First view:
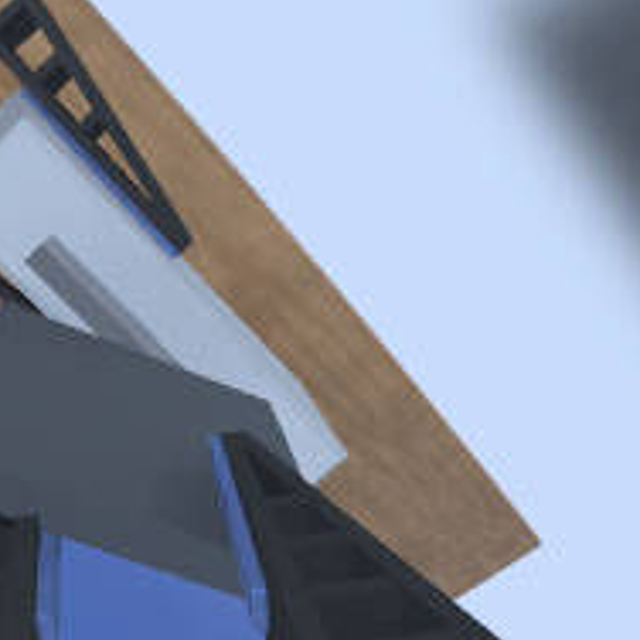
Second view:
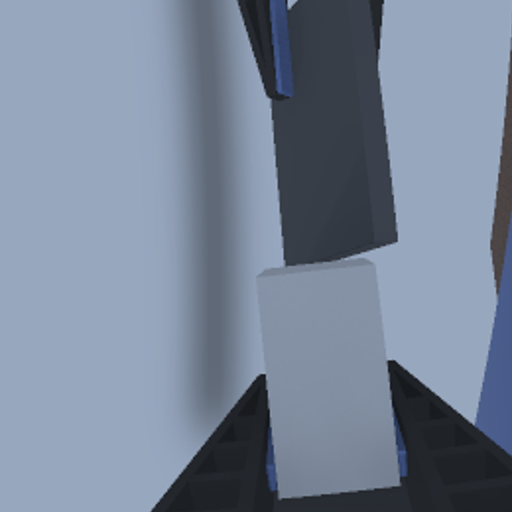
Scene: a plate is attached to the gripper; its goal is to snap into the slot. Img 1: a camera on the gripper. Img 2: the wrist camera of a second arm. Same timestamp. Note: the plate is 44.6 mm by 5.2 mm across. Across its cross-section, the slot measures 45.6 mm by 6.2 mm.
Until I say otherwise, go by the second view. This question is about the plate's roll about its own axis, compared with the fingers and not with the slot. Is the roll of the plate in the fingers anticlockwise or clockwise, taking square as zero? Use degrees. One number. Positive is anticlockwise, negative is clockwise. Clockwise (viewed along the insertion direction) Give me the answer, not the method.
-29
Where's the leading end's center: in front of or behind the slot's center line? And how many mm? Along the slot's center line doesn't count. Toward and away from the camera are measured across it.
in front, 0.8 mm
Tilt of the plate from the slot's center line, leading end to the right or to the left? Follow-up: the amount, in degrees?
left, 1 deg
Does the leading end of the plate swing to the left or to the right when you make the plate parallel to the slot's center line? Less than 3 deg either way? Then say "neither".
neither
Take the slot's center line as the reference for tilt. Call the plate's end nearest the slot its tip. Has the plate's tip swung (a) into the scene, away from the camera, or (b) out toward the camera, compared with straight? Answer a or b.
a
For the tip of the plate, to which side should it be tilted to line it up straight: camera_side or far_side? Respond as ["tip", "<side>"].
["tip", "camera_side"]
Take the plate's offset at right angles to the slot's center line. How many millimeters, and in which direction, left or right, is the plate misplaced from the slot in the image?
1.8 mm, right
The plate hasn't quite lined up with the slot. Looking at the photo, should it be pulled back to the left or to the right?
It should be pulled back to the left.
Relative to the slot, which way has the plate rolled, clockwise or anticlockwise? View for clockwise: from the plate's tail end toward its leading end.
anticlockwise
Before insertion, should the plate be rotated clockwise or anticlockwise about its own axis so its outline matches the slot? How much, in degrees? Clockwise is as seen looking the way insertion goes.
clockwise, 25 deg
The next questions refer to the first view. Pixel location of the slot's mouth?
[137, 347]
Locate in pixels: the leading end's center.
[130, 366]
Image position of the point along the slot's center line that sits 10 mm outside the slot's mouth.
[145, 368]
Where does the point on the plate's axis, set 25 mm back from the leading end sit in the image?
[138, 423]
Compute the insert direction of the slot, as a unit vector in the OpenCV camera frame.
[-0.09, -0.31, 0.95]
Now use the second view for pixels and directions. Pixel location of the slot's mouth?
[330, 292]
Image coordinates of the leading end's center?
[334, 258]
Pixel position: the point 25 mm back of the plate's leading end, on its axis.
[324, 146]
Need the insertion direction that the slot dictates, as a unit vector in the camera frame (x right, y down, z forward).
[0.11, 0.99, -0.14]
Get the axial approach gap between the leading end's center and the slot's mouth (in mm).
7.1 mm
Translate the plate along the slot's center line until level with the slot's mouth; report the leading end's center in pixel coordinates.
[338, 290]
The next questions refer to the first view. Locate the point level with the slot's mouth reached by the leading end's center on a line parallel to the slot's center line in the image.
[126, 350]
